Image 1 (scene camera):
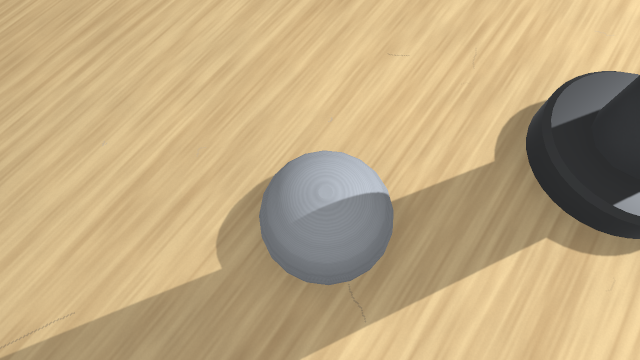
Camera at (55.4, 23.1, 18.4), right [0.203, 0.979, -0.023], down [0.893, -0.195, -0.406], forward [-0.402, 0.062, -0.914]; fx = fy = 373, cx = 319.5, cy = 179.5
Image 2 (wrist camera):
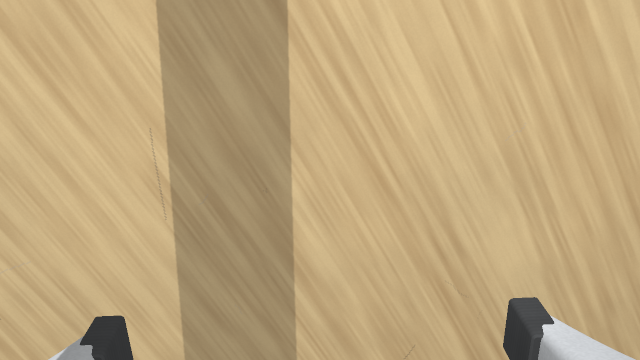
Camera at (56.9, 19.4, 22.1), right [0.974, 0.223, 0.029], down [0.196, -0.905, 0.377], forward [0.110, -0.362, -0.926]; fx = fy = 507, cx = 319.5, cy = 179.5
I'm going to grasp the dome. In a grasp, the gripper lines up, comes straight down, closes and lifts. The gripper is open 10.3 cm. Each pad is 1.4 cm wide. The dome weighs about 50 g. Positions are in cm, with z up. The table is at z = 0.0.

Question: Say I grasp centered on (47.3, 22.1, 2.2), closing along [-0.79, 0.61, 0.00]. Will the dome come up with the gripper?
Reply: No

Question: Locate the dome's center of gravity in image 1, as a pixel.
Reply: (326, 208)
